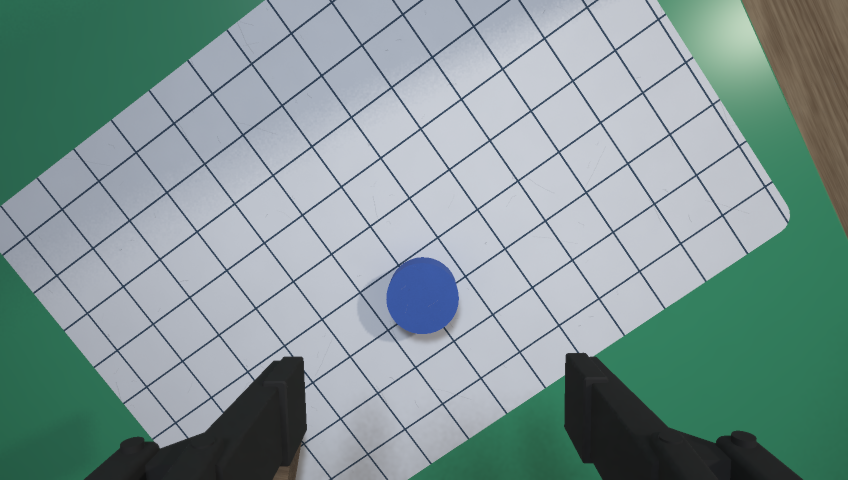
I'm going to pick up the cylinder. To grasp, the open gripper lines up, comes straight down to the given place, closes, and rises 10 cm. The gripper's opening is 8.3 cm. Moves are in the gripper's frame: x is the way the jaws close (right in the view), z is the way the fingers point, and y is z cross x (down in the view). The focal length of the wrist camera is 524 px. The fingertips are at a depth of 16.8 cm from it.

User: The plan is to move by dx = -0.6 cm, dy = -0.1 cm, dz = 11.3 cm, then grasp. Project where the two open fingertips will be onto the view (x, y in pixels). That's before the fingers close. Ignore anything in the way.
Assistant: [345, 304] and [500, 301]

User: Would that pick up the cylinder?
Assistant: No.

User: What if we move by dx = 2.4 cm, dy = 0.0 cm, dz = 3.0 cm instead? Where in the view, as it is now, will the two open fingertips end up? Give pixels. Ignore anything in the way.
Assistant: [387, 360] and [607, 357]

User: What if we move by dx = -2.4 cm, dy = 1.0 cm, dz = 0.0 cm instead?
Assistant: [234, 423] and [490, 420]

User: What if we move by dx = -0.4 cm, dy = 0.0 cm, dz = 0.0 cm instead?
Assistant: [294, 394] and [553, 391]

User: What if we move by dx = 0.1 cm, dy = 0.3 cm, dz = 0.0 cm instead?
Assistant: [310, 402] and [568, 399]
